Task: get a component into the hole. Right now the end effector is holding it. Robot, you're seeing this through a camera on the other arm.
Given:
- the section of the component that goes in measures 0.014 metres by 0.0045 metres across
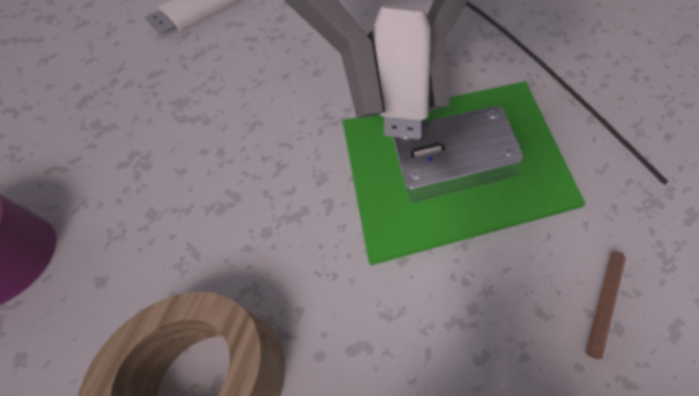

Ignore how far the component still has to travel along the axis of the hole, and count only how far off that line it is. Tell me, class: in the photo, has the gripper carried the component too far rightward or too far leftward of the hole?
It has carried it too far leftward.
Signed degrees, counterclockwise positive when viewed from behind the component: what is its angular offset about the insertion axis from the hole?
-21
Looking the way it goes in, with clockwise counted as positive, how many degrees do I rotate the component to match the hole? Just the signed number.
-21
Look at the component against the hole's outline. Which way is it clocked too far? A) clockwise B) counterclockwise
A
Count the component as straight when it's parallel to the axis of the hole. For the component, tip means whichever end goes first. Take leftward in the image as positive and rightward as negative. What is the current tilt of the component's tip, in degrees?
10°
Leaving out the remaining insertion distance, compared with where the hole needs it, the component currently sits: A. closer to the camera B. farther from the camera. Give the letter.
B
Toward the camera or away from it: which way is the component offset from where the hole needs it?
Away
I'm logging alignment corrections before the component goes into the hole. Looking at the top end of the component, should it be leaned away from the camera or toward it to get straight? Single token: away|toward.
toward
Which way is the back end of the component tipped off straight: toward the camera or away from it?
The back end is tipped away from the camera.
